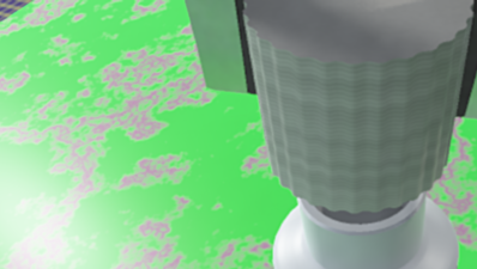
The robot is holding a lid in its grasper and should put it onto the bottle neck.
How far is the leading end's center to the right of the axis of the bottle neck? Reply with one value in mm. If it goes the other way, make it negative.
-0.1
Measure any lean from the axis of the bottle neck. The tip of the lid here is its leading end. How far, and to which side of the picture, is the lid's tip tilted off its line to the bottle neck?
3° to the left
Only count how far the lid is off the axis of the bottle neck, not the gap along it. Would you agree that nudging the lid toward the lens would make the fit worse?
Yes
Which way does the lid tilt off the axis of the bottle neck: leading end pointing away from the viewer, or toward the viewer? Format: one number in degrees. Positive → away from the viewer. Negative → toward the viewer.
-1
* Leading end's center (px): (358, 148)
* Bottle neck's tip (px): (361, 184)
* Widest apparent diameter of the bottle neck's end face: 125 px
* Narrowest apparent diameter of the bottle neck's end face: 87 px
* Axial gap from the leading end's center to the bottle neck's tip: 8.6 mm
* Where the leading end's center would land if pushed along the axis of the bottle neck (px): (360, 190)
